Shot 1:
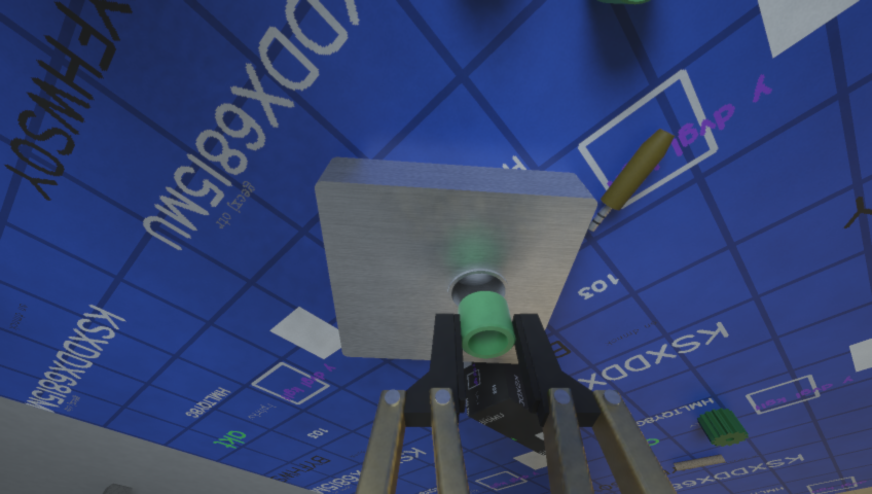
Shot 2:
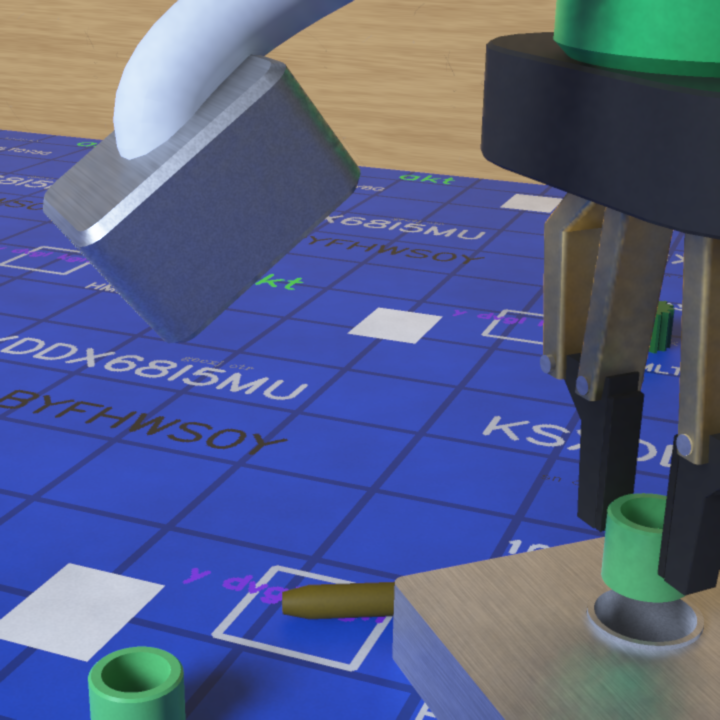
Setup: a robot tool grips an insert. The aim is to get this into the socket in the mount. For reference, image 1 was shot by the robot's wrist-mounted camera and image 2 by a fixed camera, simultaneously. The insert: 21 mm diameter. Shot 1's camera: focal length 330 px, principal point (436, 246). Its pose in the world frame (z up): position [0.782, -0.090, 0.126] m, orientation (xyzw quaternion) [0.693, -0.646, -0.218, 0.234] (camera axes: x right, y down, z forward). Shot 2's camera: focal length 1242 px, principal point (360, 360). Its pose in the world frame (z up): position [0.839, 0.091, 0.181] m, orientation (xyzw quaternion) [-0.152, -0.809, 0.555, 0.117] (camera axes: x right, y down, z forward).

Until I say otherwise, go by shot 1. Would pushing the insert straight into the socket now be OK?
Yes. It's lined up and straight, so slide it straight in.
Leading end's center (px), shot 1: (482, 308)
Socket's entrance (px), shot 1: (478, 293)
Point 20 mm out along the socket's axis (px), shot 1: (483, 330)
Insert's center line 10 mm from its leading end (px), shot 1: (485, 327)
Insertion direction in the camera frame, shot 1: [0.00, -0.61, 0.79]
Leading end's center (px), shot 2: (646, 578)
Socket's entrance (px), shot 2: (645, 613)
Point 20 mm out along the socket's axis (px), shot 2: (654, 538)
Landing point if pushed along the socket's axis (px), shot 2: (642, 611)
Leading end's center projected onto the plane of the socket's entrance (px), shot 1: (480, 293)

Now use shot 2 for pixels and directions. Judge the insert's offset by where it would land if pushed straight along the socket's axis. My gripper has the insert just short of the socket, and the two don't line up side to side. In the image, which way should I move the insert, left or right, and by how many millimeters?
Right, 1 mm

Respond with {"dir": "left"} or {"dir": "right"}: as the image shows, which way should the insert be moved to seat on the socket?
{"dir": "right"}
